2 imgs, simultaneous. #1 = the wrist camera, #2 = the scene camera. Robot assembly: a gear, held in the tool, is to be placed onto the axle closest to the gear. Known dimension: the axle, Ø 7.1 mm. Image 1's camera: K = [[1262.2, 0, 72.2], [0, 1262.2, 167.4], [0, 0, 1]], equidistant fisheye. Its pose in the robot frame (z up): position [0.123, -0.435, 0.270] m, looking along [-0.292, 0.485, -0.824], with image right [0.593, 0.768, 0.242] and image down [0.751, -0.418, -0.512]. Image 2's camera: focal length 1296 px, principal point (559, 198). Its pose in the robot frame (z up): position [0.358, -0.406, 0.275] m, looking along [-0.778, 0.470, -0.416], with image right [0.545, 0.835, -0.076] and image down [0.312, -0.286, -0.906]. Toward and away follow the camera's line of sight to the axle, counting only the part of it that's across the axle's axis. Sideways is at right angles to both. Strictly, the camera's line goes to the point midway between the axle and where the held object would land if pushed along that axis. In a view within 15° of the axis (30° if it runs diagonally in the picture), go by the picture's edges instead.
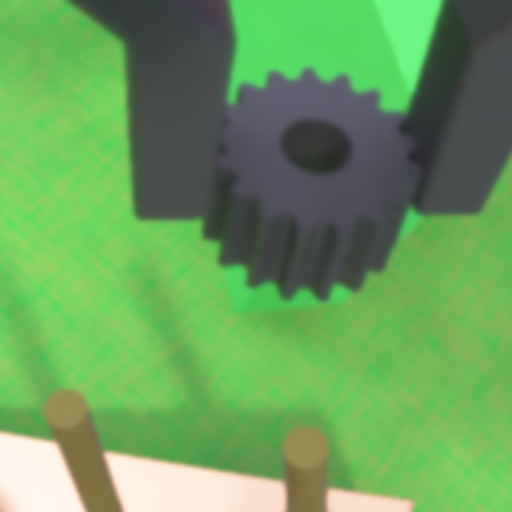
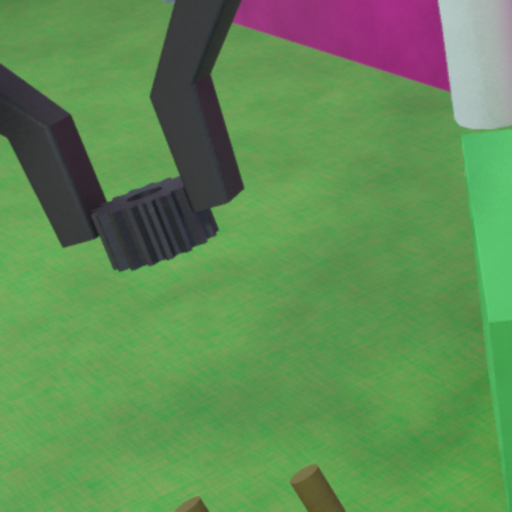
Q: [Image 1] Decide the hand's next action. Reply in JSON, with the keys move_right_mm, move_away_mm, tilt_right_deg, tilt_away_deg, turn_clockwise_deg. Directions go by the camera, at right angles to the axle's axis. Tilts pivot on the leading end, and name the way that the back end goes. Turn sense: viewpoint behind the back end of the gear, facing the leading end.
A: {"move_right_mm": 0.1, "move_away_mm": -0.9, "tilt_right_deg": -10, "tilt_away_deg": -2, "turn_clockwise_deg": 0}
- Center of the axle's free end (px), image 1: (305, 447)
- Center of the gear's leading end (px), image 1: (298, 217)
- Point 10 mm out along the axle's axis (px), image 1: (305, 417)
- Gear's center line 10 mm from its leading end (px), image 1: (312, 161)
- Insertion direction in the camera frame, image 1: [0.17, 0.61, 0.77]
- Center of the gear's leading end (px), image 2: (166, 248)
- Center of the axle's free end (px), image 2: (303, 473)
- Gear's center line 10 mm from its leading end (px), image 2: (149, 205)
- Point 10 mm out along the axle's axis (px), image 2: (280, 437)
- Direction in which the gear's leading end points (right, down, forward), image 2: [0.29, 0.92, 0.26]
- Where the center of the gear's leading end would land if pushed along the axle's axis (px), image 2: (304, 471)
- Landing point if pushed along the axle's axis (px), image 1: (305, 441)
